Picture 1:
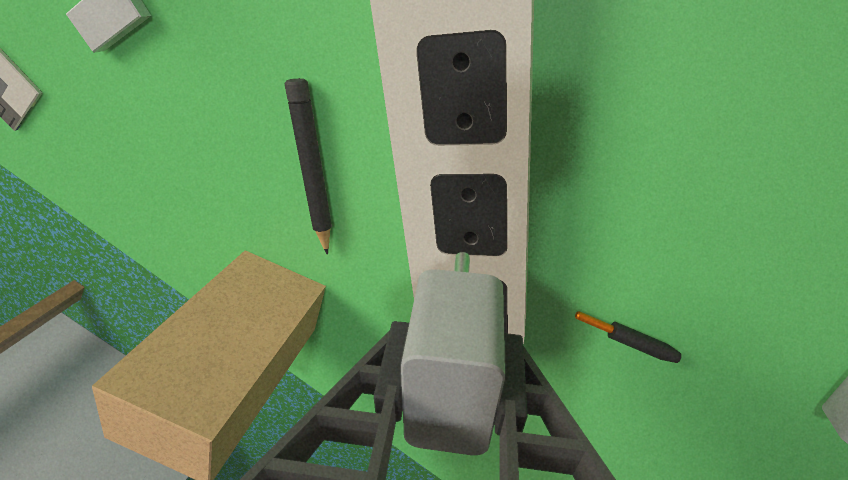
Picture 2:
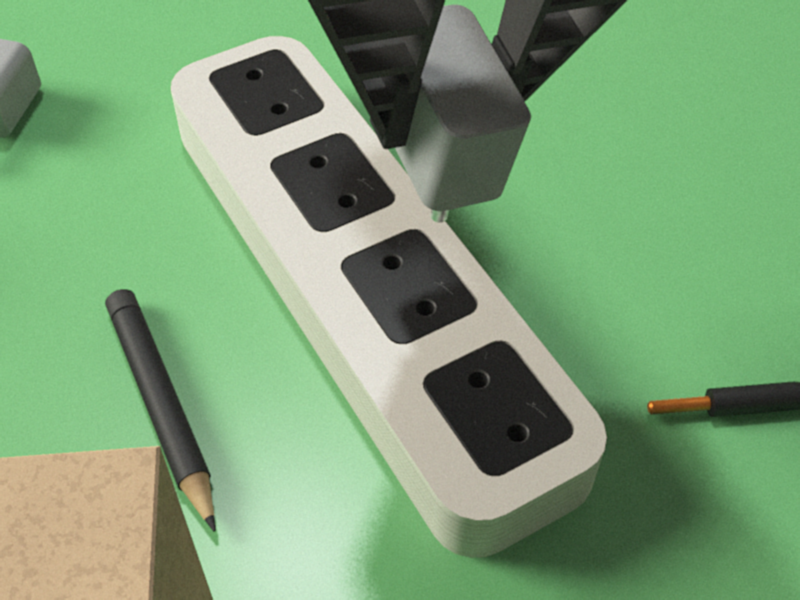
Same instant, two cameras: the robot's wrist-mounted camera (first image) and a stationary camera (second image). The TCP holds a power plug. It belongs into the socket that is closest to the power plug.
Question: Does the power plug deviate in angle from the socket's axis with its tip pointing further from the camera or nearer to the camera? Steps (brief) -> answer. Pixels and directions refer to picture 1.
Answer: If it were straight, the power plug would be seen about 38° from end-on
It's seen about 44° from end-on
Its back end leans 44 - 38 = 6° further from the camera, so its tip points nearer to the camera
So: Nearer

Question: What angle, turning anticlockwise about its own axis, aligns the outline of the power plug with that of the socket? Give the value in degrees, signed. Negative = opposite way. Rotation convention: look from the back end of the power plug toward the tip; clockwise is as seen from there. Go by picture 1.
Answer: 8

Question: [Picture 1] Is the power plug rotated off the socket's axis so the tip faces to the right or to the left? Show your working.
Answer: Tip at (460, 279)
30 mm back along its center line: (453, 361)
If it were straight, that would be at (439, 350)
The difference has a component of 16.8 px to the right
At about 3.99 px/mm, that's 16.8 / 3.99 = 4.2 mm
Its back end leans asin(4.2 / 30) = 8° that way, so its tip points to the left
So: Left

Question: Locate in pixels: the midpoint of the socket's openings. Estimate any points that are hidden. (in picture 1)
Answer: (469, 217)

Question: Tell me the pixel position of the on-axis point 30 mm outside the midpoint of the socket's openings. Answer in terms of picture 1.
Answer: (454, 259)

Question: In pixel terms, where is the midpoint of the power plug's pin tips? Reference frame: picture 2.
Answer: (424, 188)

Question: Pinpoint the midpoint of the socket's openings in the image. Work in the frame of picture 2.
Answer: (408, 284)

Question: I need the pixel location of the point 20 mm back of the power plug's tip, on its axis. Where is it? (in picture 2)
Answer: (439, 137)

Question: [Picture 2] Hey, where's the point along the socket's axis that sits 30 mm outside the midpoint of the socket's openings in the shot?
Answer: (409, 215)

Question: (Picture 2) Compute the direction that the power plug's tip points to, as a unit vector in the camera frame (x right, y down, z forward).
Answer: [-0.16, 0.54, 0.82]

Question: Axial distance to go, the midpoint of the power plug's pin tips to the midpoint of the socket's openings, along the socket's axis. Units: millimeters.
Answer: 39.4 mm

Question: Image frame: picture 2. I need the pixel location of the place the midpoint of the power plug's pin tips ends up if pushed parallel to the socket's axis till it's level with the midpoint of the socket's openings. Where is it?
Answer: (420, 281)

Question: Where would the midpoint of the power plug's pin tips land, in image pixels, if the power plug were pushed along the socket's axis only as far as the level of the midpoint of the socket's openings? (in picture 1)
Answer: (478, 219)

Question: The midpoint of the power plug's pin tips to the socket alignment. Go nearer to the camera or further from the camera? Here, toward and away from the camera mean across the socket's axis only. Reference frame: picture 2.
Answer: Nearer
